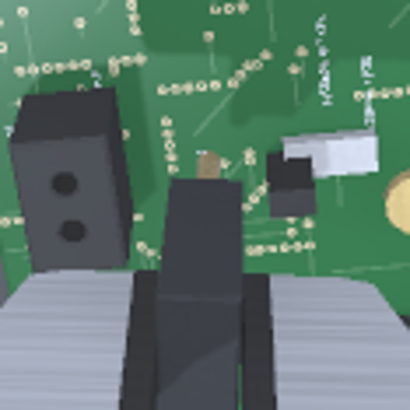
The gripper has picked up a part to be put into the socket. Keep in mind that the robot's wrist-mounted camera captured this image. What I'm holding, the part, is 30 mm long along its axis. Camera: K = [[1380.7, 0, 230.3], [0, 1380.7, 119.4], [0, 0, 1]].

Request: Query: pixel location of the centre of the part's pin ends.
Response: [208, 186]

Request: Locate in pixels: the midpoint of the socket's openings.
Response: [68, 209]

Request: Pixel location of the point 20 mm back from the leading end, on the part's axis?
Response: [202, 295]

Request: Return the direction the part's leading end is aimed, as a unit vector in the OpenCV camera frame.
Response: [0.01, -0.38, 0.93]

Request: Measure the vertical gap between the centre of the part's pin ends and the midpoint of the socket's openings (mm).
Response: 1.9

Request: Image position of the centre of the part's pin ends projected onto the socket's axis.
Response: [66, 219]

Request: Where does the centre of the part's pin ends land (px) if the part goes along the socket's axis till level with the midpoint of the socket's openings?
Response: [208, 177]

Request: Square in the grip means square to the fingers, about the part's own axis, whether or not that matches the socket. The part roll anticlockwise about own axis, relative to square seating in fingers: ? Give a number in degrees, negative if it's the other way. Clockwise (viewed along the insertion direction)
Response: 0

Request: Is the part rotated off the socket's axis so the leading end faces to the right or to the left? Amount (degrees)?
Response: 1° right

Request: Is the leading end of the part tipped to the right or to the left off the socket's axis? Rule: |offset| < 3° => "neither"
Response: neither

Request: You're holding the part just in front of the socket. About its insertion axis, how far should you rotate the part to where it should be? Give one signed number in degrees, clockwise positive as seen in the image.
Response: -8°

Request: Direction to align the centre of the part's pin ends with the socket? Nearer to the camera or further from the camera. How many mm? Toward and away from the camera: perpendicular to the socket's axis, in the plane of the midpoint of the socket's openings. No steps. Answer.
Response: 5.1 mm further

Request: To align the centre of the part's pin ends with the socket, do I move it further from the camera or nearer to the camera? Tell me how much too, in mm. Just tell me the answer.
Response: 5.1 mm further

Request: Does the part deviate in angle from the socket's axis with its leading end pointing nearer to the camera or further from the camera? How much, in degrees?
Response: 4° further

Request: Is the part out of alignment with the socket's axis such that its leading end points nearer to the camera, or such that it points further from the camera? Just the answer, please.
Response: Further

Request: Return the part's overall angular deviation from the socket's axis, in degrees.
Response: 4
